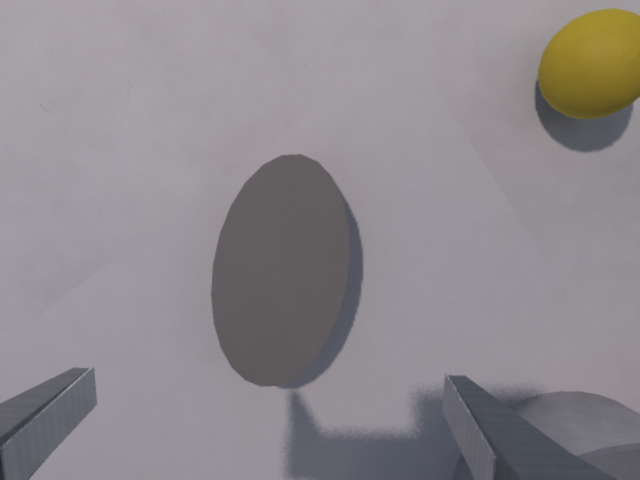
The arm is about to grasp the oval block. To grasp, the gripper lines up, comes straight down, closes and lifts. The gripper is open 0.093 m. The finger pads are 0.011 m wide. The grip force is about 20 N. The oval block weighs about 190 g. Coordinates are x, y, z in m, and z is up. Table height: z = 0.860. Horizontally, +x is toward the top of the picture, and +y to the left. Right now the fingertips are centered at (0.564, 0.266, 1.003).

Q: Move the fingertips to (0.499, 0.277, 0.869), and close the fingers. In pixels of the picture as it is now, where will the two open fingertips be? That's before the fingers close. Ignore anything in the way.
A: (204, 370) and (357, 373)

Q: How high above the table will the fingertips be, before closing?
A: 0.009 m

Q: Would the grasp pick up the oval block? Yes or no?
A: No

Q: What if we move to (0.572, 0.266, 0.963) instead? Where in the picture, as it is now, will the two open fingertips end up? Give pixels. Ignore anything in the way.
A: (152, 307) and (413, 312)

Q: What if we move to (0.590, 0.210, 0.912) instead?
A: (312, 233) and (512, 237)
